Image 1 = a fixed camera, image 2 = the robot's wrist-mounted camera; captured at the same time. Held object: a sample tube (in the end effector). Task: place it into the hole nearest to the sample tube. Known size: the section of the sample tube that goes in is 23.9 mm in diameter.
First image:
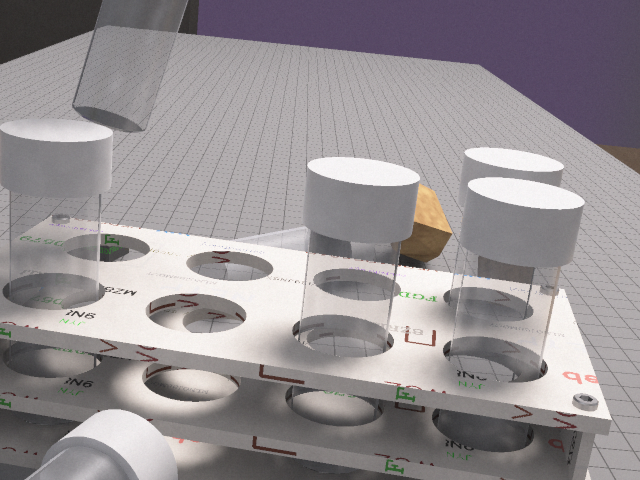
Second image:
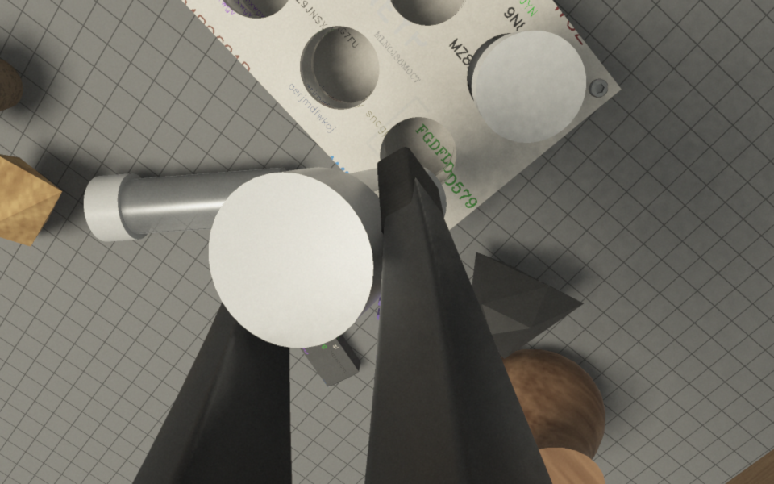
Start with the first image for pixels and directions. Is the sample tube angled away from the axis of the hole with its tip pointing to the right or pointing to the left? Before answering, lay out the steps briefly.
Tip at [108, 119]
30 mm back along its center line: [137, 27]
If it were straight, that would be at [112, 21]
The difference has a component of 25.3 px to the right
At about 3.37 px/mm, that's 25.3 / 3.37 = 7.5 mm
Its tail end leans asin(7.5 / 30) = 14° that way, so its tip points to the left
Answer: Left

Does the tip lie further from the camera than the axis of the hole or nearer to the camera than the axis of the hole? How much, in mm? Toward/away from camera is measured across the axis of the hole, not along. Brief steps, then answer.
Tip at [108, 119], hole at [106, 247]
Gap along the axis ≈ 40.1 mm
Pushed straight in, it lands at [104, 240]
Its miss has a component of 6.4 px further from the camera
Scale that way ≈ 1.0 px/mm
Offset = 6.4 / 1.0 = 6.4 mm
Answer: Further, 6.4 mm
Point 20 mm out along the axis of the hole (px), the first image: [108, 187]
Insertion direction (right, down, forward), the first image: [-0.10, 0.94, 0.31]
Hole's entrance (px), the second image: [418, 156]
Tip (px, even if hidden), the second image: [407, 203]
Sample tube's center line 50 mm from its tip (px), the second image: [352, 230]
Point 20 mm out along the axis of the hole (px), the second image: [417, 168]
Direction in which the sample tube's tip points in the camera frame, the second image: [0.27, -0.18, 0.95]
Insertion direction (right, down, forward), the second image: [0.07, -0.34, 0.94]
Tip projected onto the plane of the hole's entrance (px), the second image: [411, 172]
